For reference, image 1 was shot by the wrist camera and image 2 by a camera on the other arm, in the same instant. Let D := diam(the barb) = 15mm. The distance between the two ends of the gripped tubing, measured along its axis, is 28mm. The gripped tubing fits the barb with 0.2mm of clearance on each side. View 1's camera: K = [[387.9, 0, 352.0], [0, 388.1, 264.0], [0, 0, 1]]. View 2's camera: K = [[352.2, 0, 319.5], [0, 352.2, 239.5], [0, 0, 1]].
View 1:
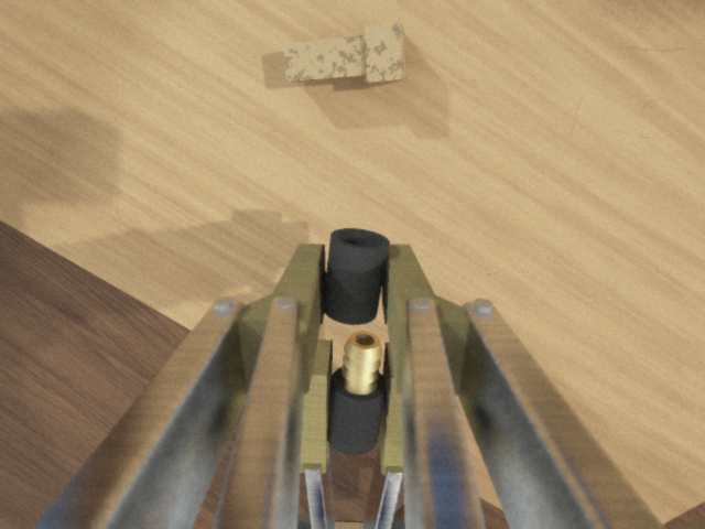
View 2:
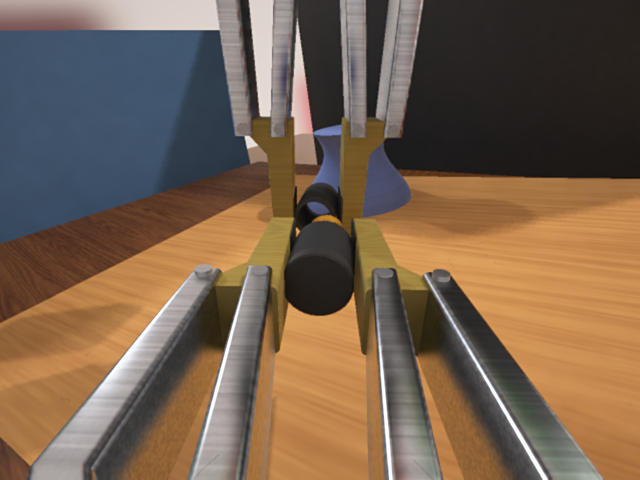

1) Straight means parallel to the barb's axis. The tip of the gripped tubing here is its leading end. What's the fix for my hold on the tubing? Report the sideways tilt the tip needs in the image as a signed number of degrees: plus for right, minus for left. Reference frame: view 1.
2°
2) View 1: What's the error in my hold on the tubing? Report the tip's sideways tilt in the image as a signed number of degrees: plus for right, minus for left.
-2°
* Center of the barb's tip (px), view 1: [364, 339]
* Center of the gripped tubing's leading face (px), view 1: [349, 310]
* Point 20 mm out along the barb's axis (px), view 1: [370, 292]
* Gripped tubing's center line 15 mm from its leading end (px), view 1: [355, 272]
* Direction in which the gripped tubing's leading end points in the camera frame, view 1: [-0.13, 0.91, 0.39]
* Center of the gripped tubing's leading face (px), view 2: [314, 217]
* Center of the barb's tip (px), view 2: [327, 227]
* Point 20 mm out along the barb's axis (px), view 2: [329, 212]
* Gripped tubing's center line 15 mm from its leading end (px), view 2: [318, 208]
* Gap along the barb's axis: 11.9 mm
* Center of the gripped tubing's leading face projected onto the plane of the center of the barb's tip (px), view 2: [311, 227]
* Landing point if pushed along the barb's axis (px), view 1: [346, 337]
